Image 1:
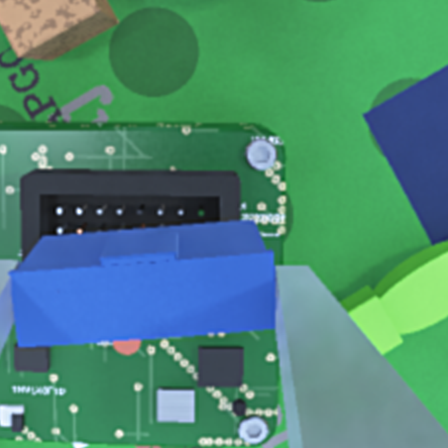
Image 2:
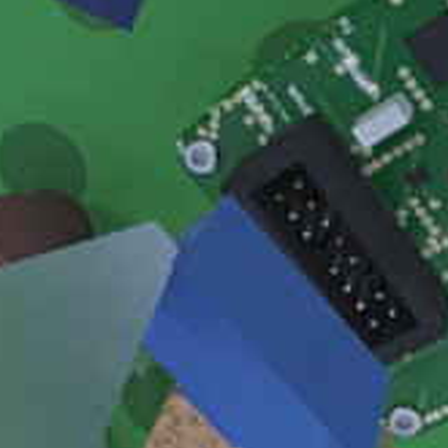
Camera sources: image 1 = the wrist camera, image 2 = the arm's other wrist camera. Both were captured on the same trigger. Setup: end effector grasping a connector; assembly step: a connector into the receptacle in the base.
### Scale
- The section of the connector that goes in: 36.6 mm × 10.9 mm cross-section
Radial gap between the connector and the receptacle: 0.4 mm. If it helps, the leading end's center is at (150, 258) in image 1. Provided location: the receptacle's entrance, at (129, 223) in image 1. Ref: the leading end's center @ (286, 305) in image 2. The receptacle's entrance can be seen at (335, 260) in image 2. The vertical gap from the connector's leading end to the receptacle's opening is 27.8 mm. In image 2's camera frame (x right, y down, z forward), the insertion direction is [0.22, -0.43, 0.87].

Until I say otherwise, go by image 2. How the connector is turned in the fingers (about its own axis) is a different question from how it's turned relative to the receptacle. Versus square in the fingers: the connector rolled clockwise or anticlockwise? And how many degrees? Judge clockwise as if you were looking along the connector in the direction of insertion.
Anticlockwise, 5°
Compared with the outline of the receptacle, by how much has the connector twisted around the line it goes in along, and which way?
Anticlockwise, 5°.
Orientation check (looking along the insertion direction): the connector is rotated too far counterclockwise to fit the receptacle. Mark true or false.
True
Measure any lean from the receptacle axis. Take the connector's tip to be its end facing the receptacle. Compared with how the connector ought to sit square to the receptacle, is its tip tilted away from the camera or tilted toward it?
Away from the camera
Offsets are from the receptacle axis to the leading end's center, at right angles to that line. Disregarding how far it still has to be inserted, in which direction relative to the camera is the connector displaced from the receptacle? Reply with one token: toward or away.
toward
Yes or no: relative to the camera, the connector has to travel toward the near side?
No
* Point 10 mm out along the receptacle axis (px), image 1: (124, 231)
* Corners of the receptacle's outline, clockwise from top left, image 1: (39, 194), (220, 196), (219, 252), (40, 249)
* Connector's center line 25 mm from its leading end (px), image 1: (143, 299)
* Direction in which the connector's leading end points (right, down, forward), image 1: [0.01, -0.14, 0.99]
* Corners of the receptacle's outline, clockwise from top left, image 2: (247, 193), (299, 160), (421, 325), (368, 352)
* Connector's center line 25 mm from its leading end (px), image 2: (245, 392)
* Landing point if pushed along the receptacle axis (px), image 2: (321, 229)
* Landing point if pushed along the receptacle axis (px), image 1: (159, 230)
